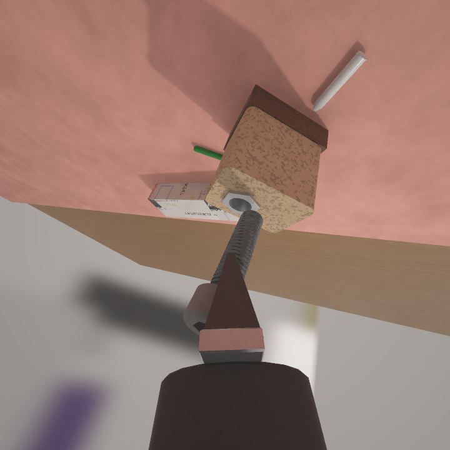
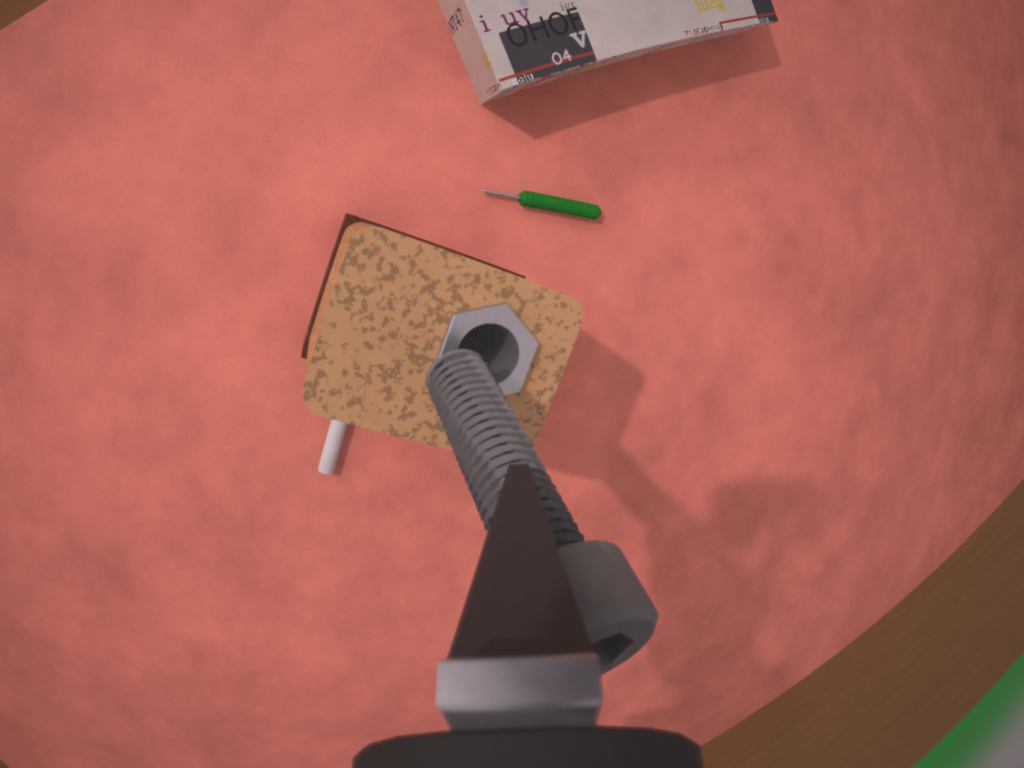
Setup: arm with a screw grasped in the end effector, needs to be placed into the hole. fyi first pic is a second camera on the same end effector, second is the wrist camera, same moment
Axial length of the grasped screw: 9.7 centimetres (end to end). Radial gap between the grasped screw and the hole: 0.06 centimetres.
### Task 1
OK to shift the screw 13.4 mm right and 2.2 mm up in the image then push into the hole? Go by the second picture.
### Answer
No. Swing the screw's back end 4 degrees left and 20 degrees up in the image, pivoting on its tip. Then make that move, and slide it straight in.
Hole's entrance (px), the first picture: (240, 205)
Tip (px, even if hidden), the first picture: (252, 218)
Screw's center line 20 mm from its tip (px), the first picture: (246, 234)
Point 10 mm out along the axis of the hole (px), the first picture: (237, 214)
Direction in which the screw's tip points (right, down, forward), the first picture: [0.32, -0.63, 0.71]
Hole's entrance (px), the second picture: (488, 355)
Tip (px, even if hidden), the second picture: (456, 374)
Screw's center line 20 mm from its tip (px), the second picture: (476, 416)
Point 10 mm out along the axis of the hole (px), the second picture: (497, 362)
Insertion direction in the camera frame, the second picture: [-0.30, -0.29, 0.91]
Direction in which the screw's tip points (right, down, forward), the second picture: [-0.35, -0.59, 0.73]
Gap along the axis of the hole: 11.6 mm
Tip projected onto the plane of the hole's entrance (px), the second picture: (448, 364)
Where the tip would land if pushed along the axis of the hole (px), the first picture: (254, 207)
